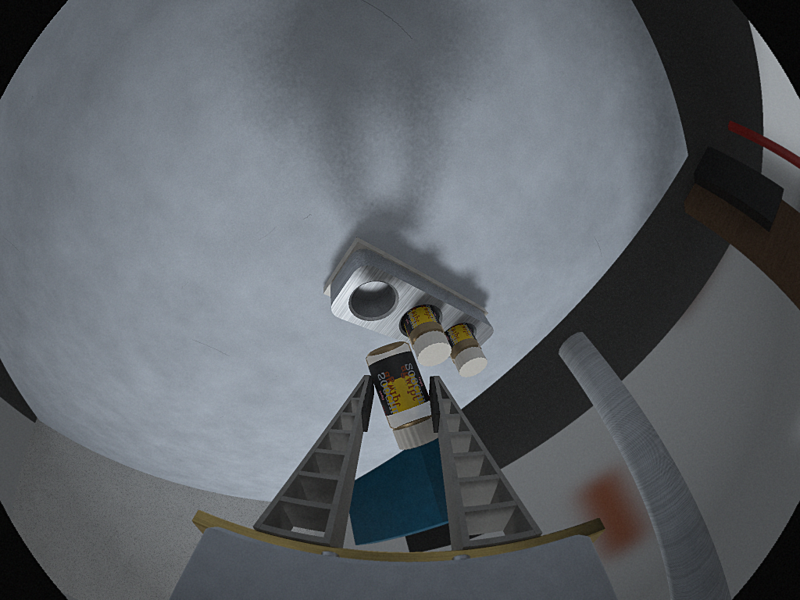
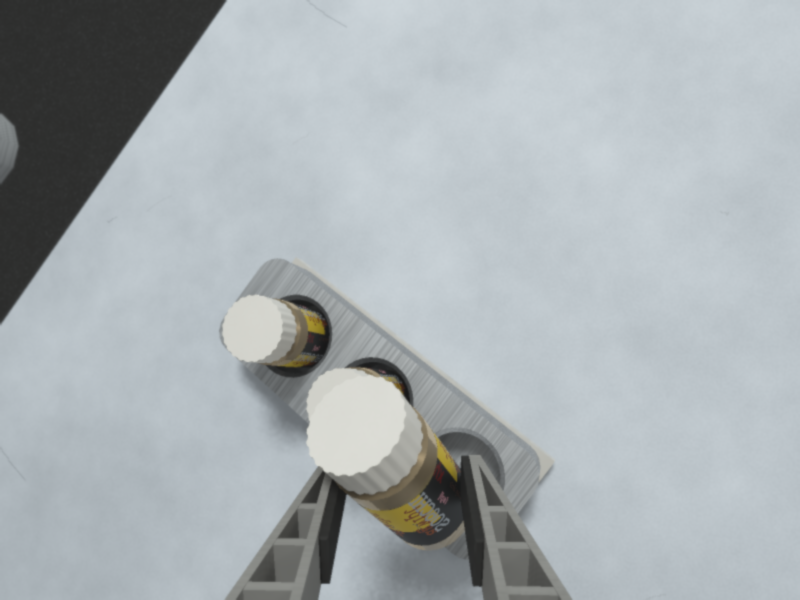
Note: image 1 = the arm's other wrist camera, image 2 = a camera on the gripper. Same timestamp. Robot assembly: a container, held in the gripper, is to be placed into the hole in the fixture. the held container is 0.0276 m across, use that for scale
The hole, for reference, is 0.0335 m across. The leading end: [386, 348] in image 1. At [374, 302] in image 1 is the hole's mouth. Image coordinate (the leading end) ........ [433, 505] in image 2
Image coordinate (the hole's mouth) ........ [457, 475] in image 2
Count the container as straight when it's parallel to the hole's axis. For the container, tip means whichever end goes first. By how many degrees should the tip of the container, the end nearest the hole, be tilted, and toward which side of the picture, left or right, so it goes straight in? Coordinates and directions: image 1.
5° to the right
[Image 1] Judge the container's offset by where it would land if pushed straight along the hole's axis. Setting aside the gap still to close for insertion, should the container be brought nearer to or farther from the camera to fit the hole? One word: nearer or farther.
farther
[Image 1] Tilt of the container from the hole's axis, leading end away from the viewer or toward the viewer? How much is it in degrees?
Toward, 30°
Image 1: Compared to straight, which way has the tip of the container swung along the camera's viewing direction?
Toward the camera
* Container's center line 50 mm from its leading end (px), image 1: [415, 427]
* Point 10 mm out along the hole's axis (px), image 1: [376, 310]
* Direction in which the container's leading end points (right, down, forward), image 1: [-0.34, -0.88, 0.32]
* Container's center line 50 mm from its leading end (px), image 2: [370, 438]
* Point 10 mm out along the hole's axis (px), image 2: [453, 479]
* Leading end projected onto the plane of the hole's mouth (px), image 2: [457, 480]
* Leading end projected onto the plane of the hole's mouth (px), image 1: [373, 299]
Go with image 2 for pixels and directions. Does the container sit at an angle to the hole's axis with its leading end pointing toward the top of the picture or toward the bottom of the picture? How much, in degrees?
Down, 29°
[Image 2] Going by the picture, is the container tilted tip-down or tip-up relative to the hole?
tip-down
